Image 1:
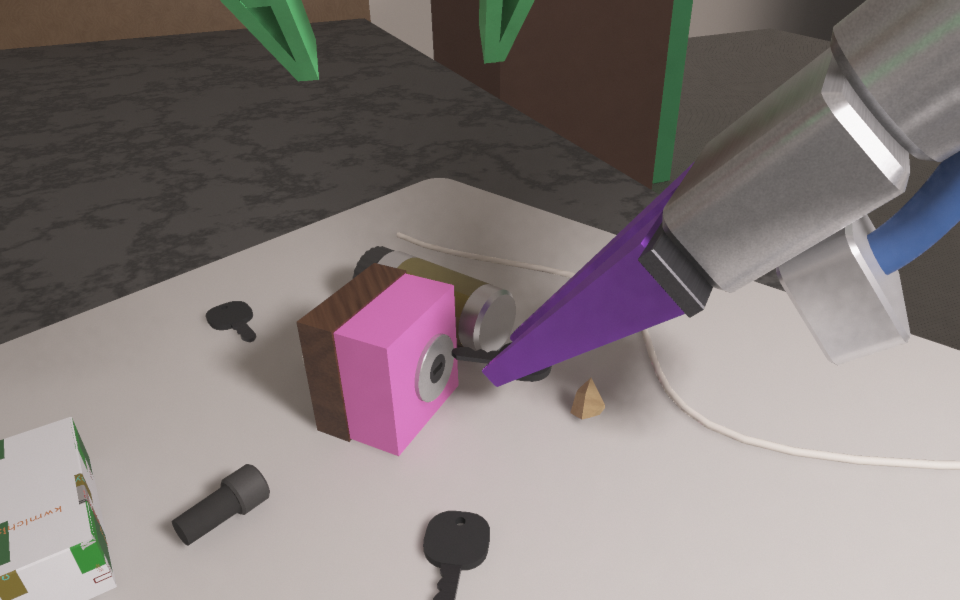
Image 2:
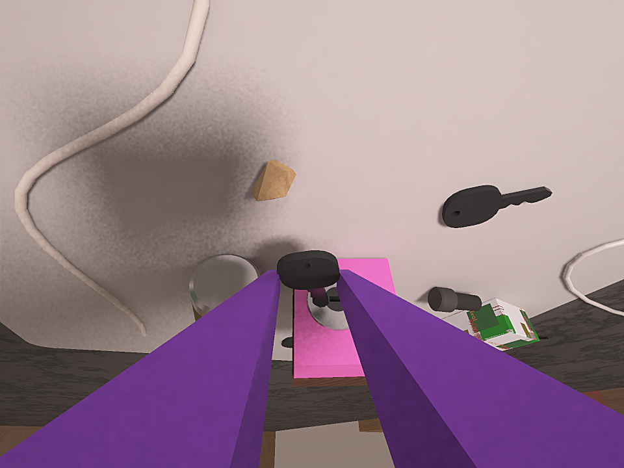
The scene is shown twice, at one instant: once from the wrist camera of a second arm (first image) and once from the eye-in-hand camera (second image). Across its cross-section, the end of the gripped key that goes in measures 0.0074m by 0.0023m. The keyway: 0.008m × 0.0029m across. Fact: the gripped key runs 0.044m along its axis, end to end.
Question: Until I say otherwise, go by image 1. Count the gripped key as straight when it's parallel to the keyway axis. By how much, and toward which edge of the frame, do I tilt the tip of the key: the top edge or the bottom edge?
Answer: 9° toward the top edge
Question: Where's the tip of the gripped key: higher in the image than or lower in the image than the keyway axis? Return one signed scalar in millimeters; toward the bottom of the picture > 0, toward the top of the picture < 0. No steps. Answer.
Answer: -8.8
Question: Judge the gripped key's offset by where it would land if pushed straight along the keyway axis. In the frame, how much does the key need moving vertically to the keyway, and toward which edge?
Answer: 8.8 mm, toward the bottom edge
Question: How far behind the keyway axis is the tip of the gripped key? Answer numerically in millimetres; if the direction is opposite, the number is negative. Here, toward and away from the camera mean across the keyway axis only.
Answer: 3.4
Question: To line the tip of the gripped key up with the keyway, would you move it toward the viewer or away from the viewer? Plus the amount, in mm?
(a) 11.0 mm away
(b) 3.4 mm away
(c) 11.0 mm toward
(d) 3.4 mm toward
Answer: d
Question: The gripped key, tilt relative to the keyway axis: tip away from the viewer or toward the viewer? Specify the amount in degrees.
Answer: 11 deg toward
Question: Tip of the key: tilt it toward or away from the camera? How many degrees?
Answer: Away, 11°
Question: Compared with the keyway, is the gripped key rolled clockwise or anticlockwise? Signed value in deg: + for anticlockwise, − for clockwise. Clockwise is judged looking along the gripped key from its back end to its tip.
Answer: 0
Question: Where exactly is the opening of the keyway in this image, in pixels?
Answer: (437, 368)
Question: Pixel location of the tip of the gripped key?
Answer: (452, 352)
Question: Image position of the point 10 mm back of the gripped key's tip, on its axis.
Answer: (474, 354)
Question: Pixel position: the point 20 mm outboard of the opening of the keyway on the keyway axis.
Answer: (478, 380)
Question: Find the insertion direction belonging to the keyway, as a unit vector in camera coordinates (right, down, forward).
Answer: [-0.89, -0.22, 0.40]
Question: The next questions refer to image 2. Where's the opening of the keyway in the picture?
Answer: (337, 298)
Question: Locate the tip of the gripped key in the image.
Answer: (322, 304)
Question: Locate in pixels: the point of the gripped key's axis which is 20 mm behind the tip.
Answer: (314, 286)
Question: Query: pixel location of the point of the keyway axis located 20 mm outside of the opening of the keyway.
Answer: (342, 279)
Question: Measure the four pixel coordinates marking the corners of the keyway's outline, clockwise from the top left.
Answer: (329, 296), (344, 296), (345, 301), (329, 301)
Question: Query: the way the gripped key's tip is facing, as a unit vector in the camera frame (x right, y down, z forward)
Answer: [0.19, 0.60, 0.78]
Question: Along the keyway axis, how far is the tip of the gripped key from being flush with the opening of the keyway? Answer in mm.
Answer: 3.0 mm
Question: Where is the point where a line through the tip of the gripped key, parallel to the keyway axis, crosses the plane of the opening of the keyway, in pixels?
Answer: (321, 307)
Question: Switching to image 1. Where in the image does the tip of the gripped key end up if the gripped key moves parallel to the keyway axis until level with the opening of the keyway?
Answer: (446, 350)
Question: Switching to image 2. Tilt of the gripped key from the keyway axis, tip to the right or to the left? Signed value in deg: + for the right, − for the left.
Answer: 13
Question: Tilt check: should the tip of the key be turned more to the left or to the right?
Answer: left
